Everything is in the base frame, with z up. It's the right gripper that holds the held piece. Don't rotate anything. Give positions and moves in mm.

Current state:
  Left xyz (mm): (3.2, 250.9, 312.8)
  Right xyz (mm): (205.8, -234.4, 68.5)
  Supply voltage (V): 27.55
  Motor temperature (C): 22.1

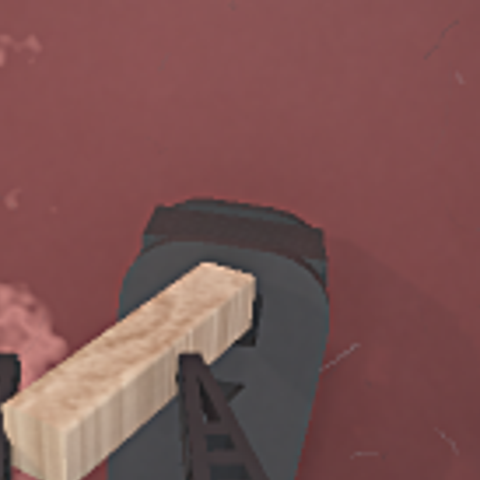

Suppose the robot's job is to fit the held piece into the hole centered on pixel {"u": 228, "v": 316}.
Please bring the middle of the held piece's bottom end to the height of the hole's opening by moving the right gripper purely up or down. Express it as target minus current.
(0.0, 0.0, -5.3)
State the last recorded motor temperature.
22.1 C
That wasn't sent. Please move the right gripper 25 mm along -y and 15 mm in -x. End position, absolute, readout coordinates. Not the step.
(190.8, -259.4, 68.5)
